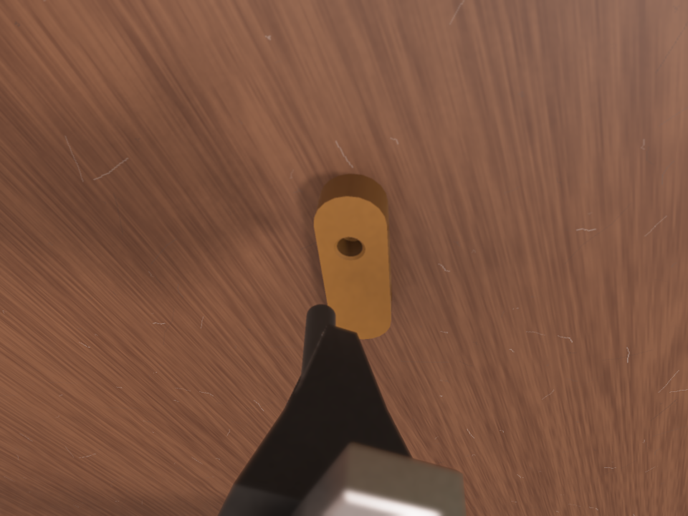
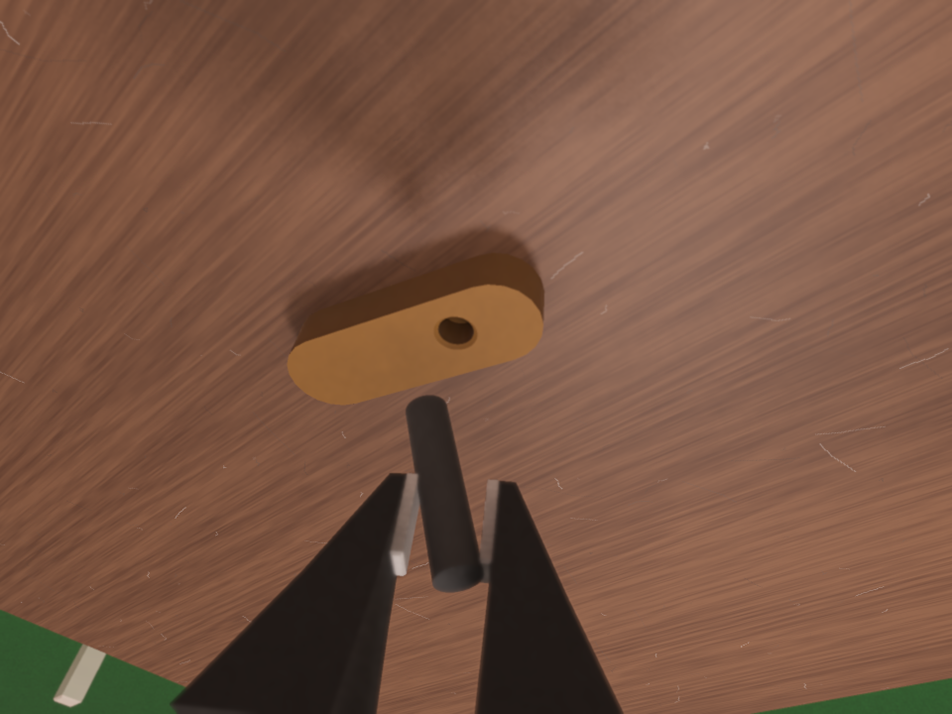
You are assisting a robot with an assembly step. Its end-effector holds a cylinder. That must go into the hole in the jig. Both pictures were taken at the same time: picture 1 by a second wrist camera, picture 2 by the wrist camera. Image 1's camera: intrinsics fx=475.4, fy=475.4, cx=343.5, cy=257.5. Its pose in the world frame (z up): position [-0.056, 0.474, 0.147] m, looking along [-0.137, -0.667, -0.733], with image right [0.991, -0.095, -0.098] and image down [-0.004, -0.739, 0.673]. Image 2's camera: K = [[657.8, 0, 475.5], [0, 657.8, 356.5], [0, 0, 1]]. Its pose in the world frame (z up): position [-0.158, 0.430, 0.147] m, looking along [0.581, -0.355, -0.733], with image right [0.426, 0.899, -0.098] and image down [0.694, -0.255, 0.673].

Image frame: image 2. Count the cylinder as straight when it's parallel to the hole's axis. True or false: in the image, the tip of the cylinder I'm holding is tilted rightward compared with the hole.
False

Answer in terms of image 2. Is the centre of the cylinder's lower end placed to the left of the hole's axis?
yes

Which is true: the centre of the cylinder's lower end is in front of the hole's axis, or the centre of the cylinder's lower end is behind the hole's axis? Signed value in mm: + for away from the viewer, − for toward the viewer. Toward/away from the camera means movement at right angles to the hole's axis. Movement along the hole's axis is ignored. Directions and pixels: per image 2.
-5

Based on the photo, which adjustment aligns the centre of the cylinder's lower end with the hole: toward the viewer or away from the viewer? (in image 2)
away
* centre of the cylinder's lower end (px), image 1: (321, 316)
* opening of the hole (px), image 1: (349, 248)
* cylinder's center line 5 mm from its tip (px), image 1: (320, 327)
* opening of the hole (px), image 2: (455, 333)
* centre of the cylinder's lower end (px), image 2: (426, 409)
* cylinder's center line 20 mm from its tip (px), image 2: (442, 495)
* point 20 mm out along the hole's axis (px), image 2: (443, 395)
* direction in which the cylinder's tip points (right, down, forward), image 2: [-0.19, -0.68, 0.71]
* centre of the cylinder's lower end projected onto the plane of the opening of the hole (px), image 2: (446, 316)
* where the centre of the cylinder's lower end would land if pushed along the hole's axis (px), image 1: (333, 248)
